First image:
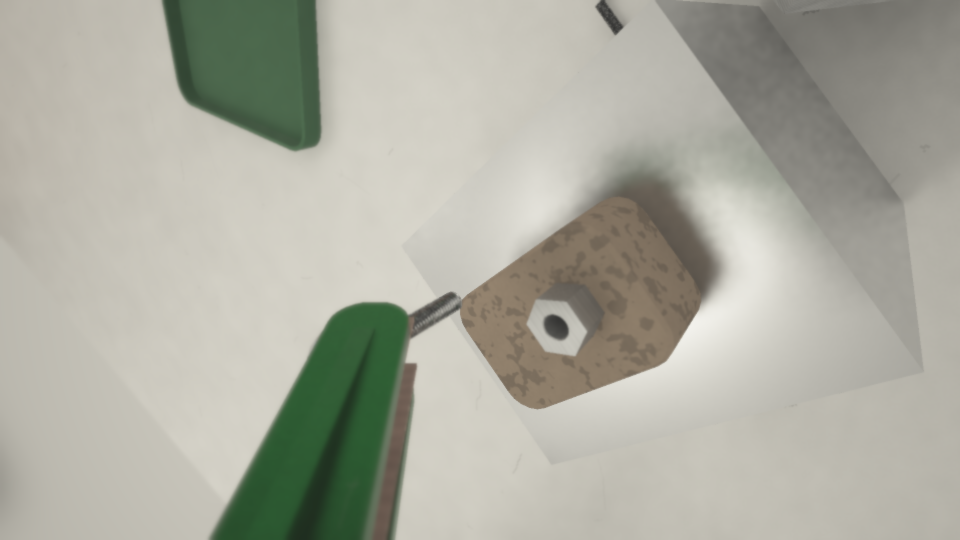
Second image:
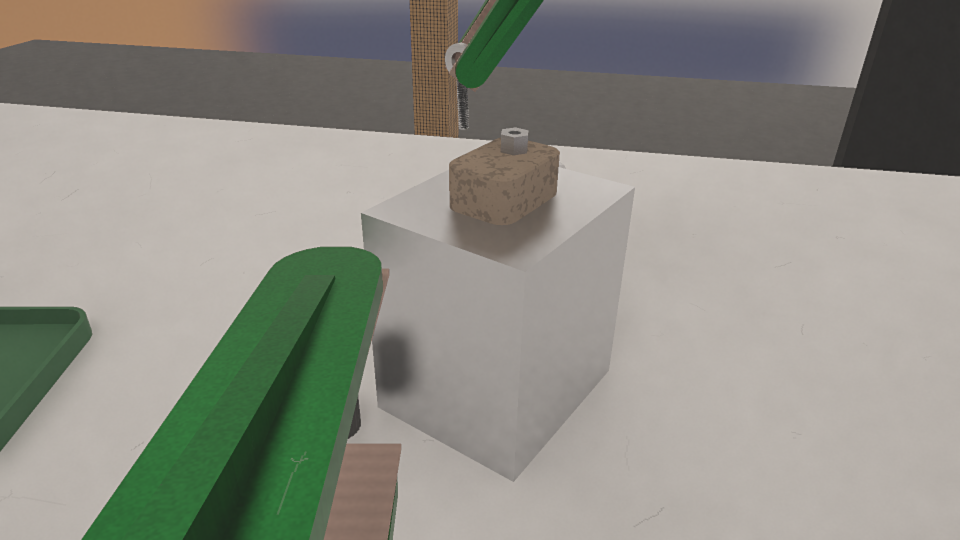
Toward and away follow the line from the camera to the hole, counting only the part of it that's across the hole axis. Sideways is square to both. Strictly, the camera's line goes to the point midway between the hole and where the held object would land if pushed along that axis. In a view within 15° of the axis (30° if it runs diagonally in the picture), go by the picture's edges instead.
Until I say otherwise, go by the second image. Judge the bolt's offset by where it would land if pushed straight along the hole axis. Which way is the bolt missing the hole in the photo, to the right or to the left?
It's missing it to the left.
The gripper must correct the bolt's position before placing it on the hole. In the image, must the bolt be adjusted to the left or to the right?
To the right
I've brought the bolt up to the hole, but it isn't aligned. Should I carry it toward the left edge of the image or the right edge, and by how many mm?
The right edge, 19.2 mm
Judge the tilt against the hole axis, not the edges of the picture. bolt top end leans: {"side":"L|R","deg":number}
{"side":"L","deg":3}
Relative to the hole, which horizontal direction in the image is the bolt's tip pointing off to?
Right
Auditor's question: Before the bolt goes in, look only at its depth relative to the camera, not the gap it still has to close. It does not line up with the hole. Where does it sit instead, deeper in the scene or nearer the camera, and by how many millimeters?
Nearer the camera, 4.0 mm
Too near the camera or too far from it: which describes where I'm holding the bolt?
Too near the camera.
